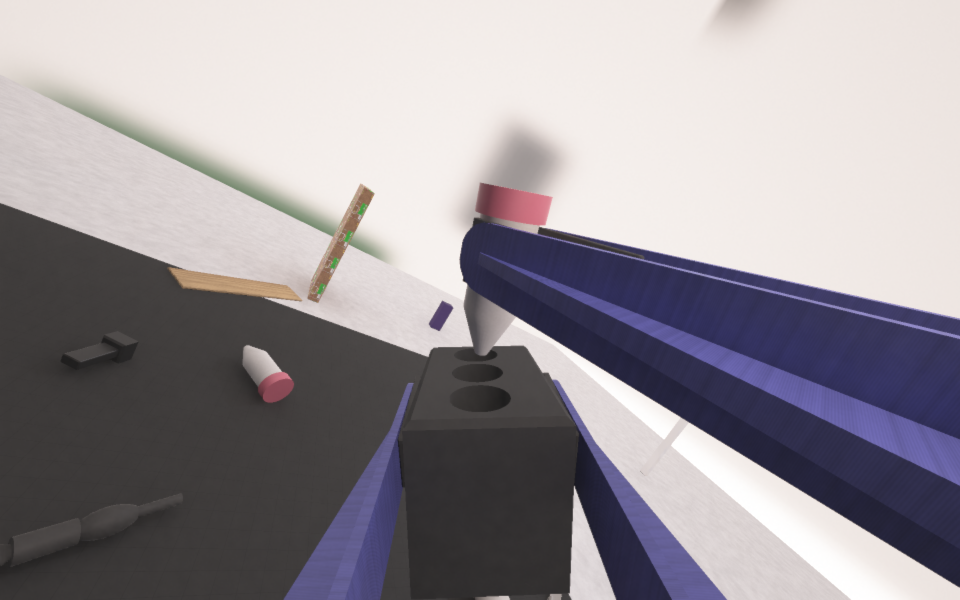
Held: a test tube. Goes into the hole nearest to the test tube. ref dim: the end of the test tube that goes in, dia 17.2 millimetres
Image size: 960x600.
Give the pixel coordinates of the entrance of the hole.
[479, 397]
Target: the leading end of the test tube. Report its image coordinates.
[480, 352]
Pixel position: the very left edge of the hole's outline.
[449, 397]
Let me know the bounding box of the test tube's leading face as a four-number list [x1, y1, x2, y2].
[474, 349, 487, 355]
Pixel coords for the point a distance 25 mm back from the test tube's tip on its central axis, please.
[496, 281]
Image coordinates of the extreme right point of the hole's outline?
[510, 397]
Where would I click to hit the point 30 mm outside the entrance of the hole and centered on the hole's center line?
[478, 308]
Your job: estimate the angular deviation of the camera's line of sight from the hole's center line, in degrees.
65.2 degrees
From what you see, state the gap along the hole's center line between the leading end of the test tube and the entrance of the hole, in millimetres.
15 mm
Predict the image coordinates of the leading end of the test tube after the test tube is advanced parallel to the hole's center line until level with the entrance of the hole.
[481, 394]
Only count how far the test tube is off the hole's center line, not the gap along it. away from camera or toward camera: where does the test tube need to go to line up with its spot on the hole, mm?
toward camera, 2 mm
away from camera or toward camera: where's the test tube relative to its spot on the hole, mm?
away from camera, 2 mm
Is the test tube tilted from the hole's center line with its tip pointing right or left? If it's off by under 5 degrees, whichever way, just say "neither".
left
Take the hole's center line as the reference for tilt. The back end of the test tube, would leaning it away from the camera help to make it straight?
Yes
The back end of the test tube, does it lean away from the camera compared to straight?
No
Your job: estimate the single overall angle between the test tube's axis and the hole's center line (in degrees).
16.0 degrees
